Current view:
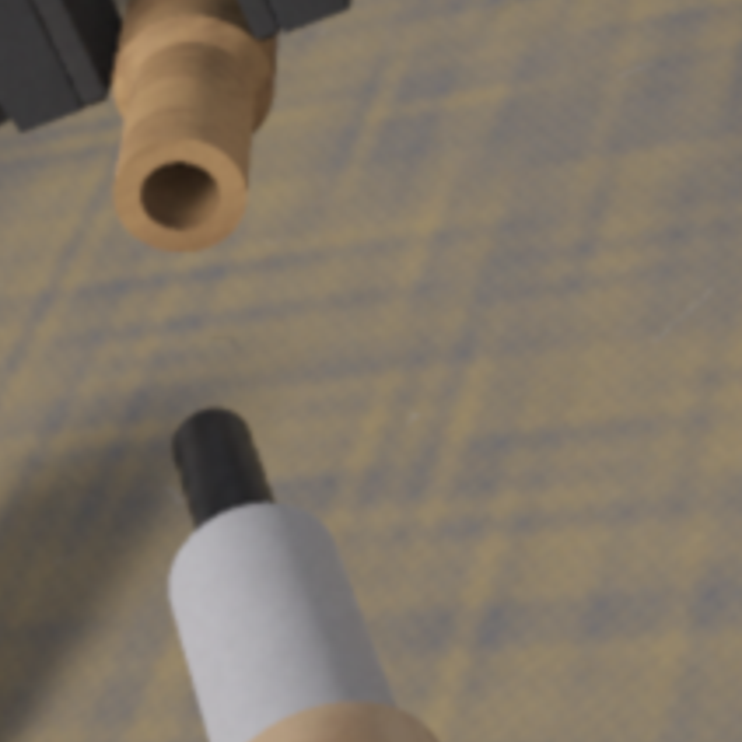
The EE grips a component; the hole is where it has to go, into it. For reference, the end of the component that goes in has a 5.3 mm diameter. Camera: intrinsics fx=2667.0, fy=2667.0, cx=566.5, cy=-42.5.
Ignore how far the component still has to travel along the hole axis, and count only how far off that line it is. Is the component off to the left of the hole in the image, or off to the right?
It's off to the right.
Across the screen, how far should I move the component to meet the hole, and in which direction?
3.9 mm to the left
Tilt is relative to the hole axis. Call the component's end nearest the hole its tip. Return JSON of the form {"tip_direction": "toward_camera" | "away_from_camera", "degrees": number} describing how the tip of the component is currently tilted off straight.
{"tip_direction": "away_from_camera", "degrees": 3}
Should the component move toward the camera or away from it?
toward
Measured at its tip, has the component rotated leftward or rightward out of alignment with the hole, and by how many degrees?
Leftward, 13°
